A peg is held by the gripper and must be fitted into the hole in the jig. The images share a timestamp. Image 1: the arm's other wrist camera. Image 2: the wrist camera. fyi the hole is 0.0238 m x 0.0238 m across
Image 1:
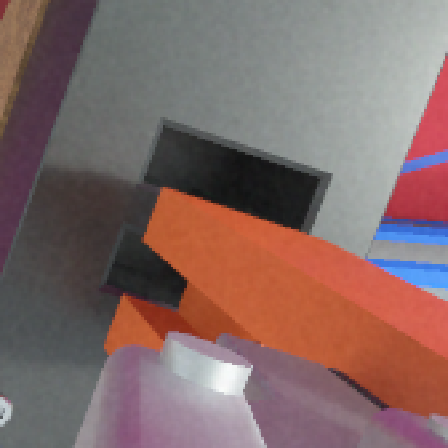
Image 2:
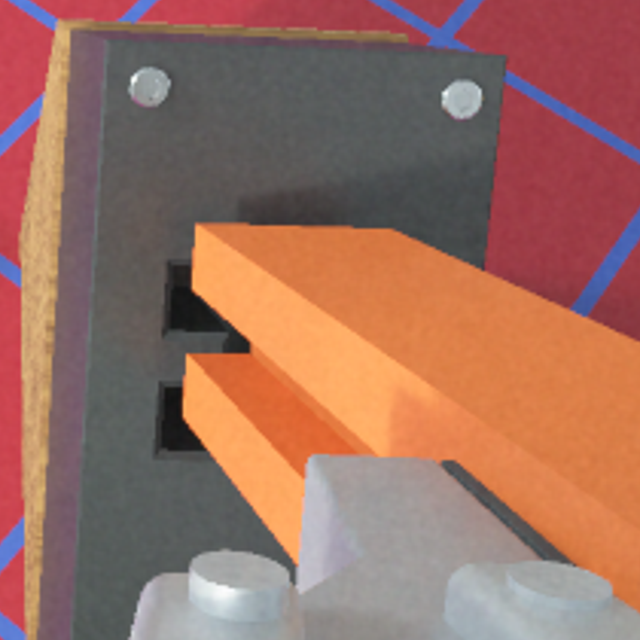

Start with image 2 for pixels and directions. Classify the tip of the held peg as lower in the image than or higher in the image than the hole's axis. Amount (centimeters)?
Higher, 0.73 cm

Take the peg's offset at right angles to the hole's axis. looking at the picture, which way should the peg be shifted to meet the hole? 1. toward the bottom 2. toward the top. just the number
1

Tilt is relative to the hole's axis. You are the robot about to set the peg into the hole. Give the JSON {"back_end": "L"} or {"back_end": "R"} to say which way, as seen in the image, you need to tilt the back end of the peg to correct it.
{"back_end": "L"}
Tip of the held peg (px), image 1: [211, 292]
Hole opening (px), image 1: [214, 232]
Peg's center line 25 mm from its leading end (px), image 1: [268, 340]
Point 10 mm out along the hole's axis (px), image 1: [238, 246]
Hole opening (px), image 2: [263, 364]
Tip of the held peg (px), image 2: [282, 320]
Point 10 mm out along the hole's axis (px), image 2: [284, 387]
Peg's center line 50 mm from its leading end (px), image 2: [467, 464]
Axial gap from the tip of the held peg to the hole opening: 0.70 cm
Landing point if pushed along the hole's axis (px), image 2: [268, 307]
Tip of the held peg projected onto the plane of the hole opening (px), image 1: [196, 280]

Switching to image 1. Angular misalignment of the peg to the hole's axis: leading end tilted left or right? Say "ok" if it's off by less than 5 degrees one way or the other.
ok
